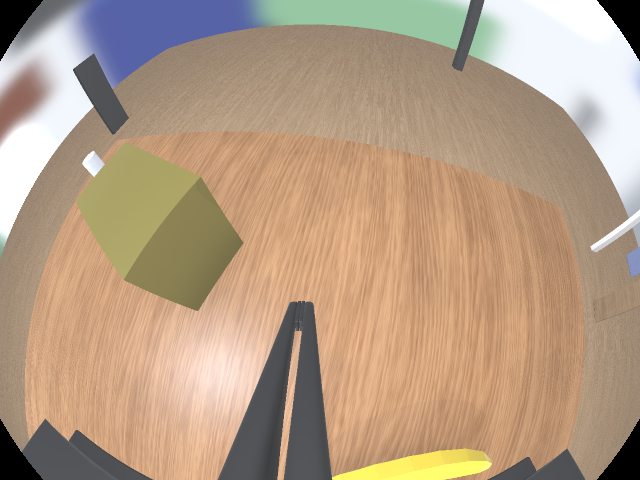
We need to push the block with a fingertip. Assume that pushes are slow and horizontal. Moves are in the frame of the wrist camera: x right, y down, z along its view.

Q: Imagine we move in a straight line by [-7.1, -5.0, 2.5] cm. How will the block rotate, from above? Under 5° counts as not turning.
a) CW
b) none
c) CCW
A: c

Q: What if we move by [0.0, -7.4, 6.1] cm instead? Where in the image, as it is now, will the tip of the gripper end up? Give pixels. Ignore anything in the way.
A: [308, 185]

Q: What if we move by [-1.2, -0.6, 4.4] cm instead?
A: [289, 278]

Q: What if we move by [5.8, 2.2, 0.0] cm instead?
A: [409, 339]
